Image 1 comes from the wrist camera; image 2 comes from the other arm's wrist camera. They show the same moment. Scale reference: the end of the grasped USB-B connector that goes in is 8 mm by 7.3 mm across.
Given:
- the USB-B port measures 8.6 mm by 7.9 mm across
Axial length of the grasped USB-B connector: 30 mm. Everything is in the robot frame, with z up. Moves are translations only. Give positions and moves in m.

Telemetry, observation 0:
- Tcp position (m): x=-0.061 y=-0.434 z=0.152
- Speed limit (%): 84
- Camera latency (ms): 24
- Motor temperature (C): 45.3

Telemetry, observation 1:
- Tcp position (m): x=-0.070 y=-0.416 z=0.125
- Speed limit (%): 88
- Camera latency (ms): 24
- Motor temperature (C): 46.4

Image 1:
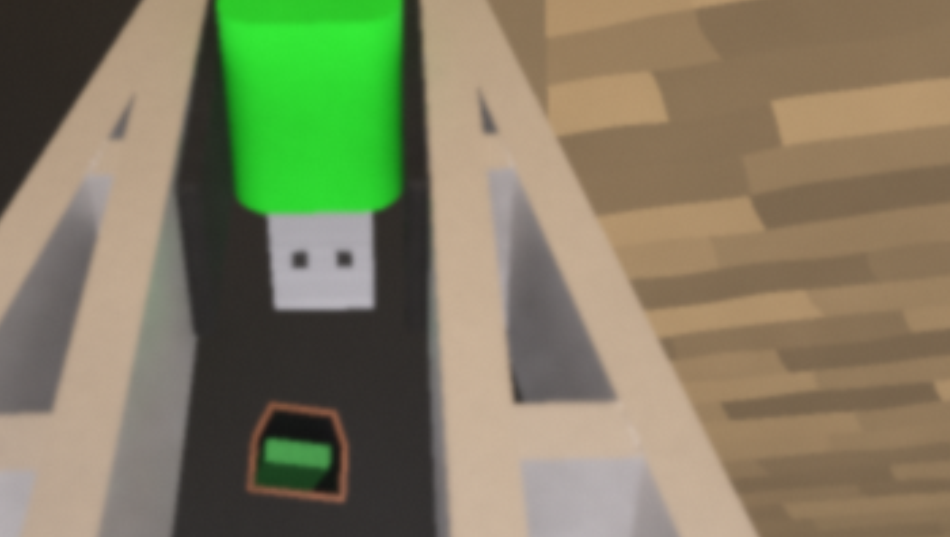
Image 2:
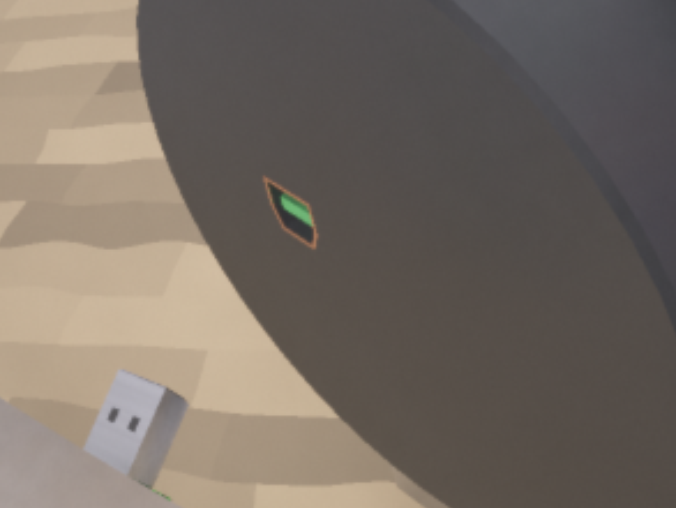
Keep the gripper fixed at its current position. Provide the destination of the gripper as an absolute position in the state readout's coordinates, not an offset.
x=-0.070 y=-0.416 z=0.125
